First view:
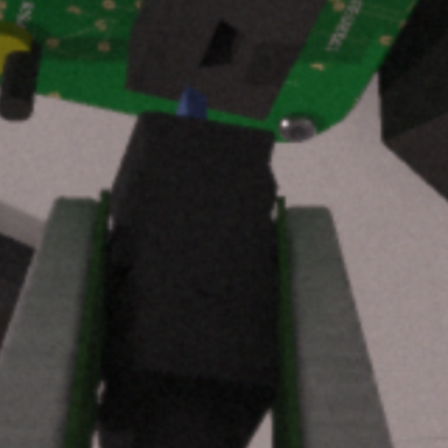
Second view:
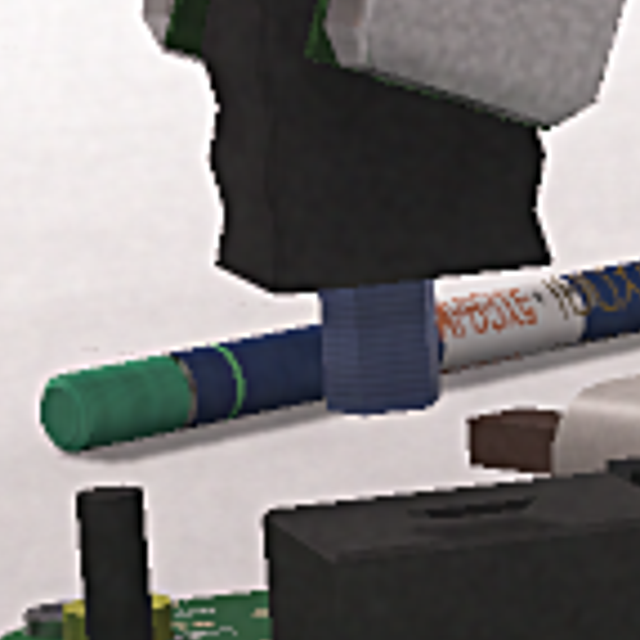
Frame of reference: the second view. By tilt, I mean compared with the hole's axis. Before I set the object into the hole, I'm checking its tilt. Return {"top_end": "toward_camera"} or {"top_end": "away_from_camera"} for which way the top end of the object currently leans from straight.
{"top_end": "toward_camera"}

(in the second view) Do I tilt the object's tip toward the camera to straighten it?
Yes.

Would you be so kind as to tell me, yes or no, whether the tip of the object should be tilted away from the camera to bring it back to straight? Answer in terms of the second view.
No

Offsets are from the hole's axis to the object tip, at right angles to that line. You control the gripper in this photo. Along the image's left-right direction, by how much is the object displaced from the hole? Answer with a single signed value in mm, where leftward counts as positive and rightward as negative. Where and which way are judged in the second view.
+4 mm

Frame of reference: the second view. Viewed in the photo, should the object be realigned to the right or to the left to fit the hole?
Right

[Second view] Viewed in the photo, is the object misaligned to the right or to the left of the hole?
Left

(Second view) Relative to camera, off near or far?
Far

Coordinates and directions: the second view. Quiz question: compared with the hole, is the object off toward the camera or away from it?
Away from it

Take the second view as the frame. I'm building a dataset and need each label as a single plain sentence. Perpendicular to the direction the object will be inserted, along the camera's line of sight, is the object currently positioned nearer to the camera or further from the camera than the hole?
It is positioned further from the camera.
